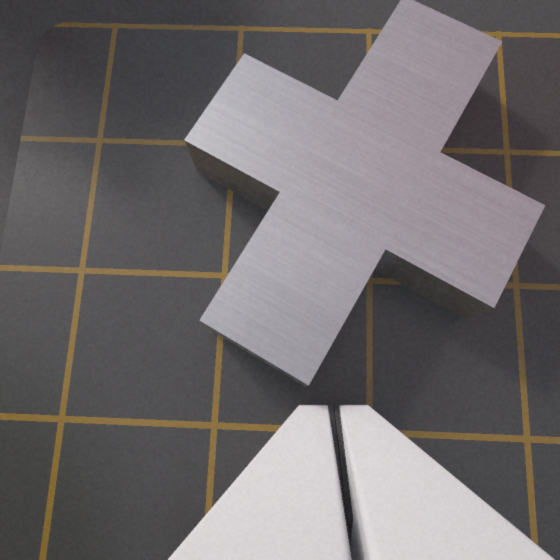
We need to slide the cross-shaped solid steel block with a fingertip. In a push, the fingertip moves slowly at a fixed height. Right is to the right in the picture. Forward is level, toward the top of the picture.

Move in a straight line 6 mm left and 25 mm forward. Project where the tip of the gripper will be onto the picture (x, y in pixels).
(304, 311)

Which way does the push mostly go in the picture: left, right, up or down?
up

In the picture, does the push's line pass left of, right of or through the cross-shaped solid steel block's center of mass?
Left of it

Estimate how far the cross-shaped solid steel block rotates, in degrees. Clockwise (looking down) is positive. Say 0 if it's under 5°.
11

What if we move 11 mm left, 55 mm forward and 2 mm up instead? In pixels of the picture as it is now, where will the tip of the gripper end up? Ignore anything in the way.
(282, 192)

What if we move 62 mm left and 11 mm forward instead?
(68, 371)

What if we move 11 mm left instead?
(285, 420)
